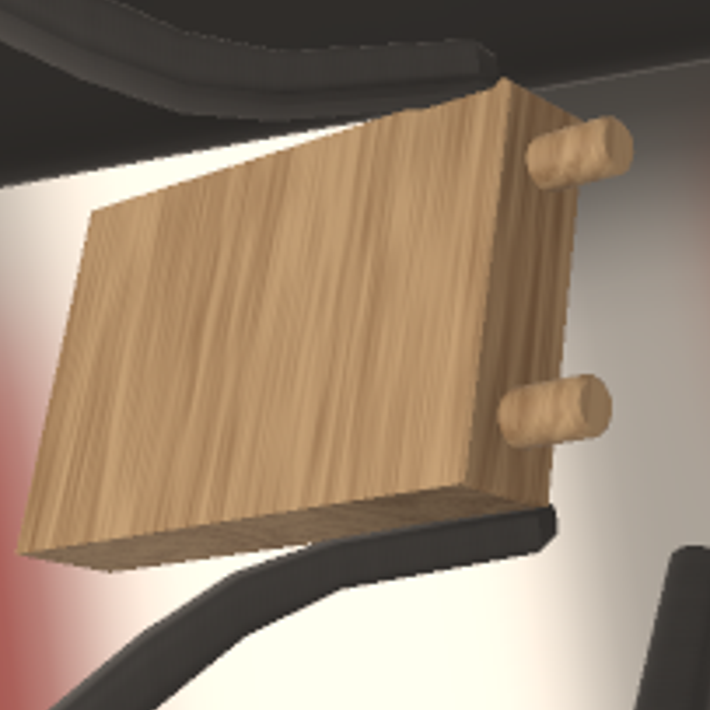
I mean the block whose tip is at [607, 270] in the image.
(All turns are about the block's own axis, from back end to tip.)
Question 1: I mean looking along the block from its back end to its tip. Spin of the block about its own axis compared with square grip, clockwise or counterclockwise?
Counterclockwise
